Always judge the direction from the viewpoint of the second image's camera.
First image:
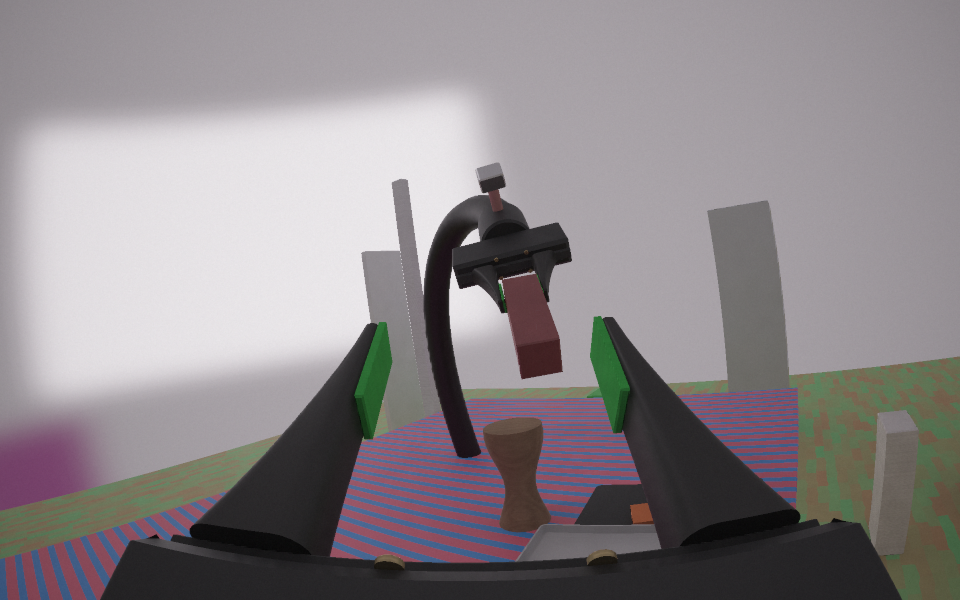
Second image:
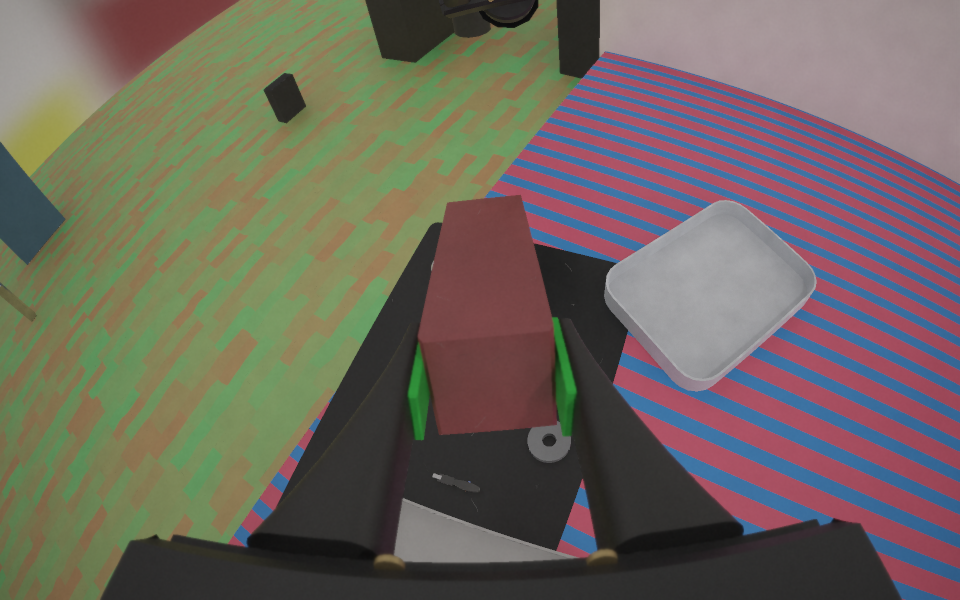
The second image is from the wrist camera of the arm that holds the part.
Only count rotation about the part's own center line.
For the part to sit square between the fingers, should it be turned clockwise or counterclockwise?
Clockwise
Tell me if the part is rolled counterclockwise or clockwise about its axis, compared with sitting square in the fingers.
Counterclockwise
